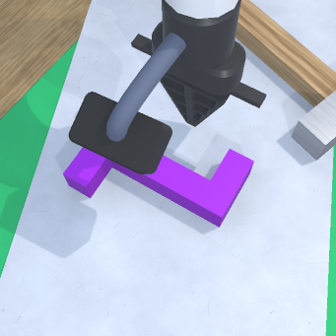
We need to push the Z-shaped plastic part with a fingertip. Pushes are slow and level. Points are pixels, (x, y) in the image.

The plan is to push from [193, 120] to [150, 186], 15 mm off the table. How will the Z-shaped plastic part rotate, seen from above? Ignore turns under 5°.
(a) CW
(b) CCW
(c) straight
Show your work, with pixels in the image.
In the image, it goes mostly down.
The center of mass is at [159, 173].
The push's line passes through the center of mass.
Pushing down, through the center of mass, slides it with almost no turn.
Answer: c
